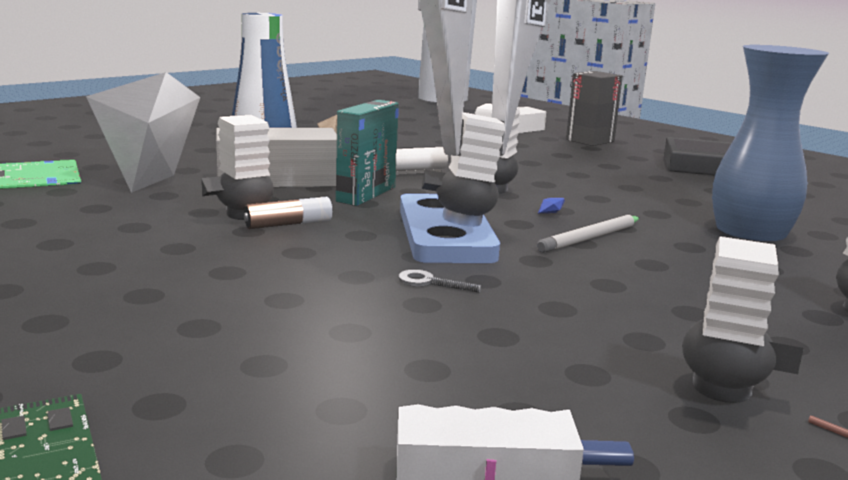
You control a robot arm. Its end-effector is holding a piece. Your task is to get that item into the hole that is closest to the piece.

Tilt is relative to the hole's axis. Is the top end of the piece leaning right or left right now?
Right

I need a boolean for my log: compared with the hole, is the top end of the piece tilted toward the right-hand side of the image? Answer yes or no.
yes

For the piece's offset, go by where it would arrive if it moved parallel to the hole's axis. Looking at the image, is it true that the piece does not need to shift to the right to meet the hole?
Yes

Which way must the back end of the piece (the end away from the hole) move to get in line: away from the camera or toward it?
Toward it

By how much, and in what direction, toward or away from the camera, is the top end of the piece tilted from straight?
5° away from the camera
